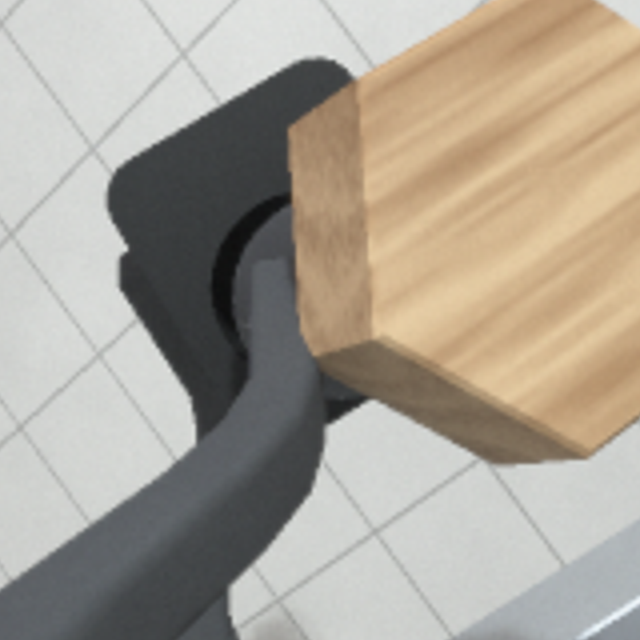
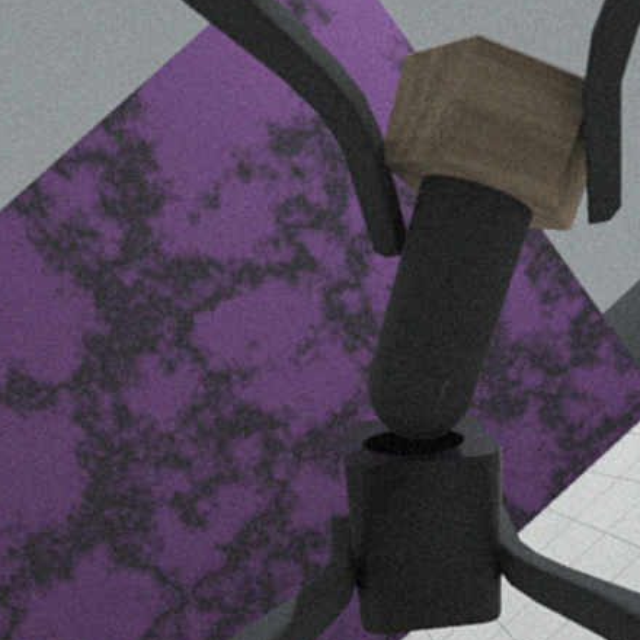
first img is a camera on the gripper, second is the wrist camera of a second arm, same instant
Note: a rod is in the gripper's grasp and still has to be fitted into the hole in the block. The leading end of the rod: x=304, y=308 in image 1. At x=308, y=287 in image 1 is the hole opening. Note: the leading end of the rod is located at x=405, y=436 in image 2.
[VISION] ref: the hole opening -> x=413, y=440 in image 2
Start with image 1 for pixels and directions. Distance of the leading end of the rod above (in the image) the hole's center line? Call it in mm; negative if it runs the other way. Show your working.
Leading end at x=304, y=308, hole at x=308, y=287
Gap along the axis ≈ 1.5 mm
Pushed straight in, it lands at x=303, y=307
Its miss has a component of 20.2 px down in the image
Scale that way ≈ 9.44 px/mm
Offset = 20.2 / 9.44 = 2.1 mm
So: -2.1
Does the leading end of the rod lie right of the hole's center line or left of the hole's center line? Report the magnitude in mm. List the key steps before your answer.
Leading end at x=304, y=308, hole at x=308, y=287
Gap along the axis ≈ 1.5 mm
Pushed straight in, it lands at x=303, y=307
Its miss has a component of 5.5 px left
Scale that way ≈ 9.53 px/mm
Offset = 5.5 / 9.53 = 0.6 mm
So: 0.6 mm left
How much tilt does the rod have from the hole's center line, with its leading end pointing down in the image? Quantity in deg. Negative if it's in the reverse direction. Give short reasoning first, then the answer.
Leading end at x=304, y=308
50 mm back along its center line: x=512, y=229
If it were straight, that would be at x=333, y=378
The difference has a component of 142.2 px up in the image
At about 13.25 px/mm, that's 142.2 / 13.25 = 10.7 mm
Its rear end leans asin(10.7 / 50) = 12° that way, so its leading end points down in the image
So: 12
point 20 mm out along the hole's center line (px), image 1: x=318, y=306
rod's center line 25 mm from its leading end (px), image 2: x=444, y=305
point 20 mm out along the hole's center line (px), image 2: x=407, y=336
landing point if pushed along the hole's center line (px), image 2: x=406, y=443
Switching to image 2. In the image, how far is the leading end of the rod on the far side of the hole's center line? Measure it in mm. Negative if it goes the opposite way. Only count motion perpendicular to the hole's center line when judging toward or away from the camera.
-1.7
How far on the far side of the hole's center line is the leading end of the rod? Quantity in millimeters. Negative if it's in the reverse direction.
-1.7
